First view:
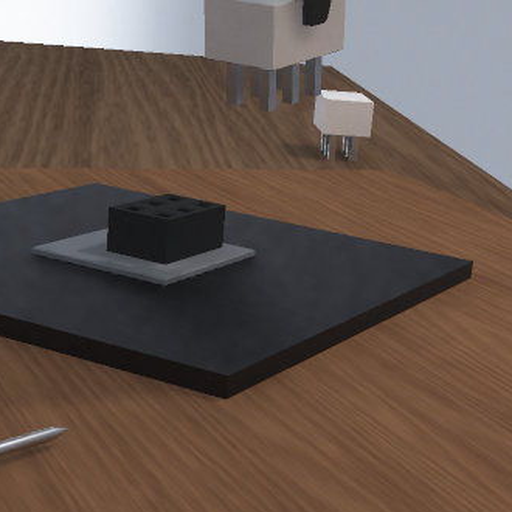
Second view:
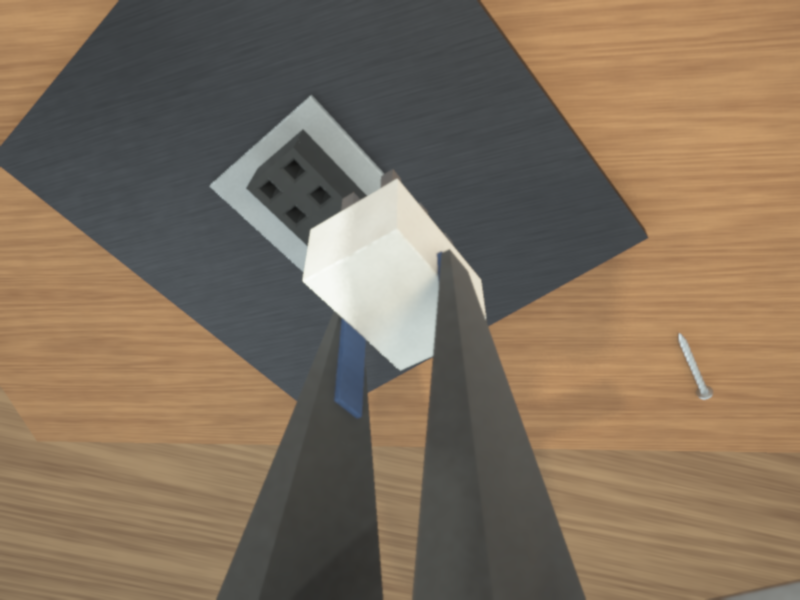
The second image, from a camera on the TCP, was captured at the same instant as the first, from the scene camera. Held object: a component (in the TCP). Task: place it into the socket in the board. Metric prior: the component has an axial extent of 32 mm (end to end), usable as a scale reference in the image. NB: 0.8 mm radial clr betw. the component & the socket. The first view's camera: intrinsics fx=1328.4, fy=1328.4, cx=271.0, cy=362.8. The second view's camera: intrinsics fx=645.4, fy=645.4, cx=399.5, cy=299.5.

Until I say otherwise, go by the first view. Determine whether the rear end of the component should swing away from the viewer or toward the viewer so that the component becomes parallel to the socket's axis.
away
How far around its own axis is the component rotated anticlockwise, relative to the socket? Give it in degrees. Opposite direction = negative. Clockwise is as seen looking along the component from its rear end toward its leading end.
-6
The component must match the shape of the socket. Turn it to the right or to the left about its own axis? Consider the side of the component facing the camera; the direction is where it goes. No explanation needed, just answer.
right
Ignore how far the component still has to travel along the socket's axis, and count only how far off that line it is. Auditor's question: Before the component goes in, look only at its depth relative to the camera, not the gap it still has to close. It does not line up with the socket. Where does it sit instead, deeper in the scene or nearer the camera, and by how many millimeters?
Nearer the camera, 26.2 mm
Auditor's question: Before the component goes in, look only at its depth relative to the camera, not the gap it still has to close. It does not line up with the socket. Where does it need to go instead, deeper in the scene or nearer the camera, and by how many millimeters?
Deeper in the scene, 26.2 mm
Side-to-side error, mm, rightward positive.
31.1 mm
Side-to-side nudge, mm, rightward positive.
-31.1 mm
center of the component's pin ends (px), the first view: (274, 99)
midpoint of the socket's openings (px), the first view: (168, 206)
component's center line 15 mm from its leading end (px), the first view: (275, 49)
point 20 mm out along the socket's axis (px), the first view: (172, 146)
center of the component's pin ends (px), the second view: (398, 220)
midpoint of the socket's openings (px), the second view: (307, 206)
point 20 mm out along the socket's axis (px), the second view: (294, 238)
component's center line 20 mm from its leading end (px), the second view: (398, 271)
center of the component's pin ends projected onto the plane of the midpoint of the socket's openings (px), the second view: (411, 151)
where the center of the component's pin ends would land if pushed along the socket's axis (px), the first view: (262, 231)
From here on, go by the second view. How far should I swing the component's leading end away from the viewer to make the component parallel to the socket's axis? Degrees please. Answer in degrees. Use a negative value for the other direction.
4
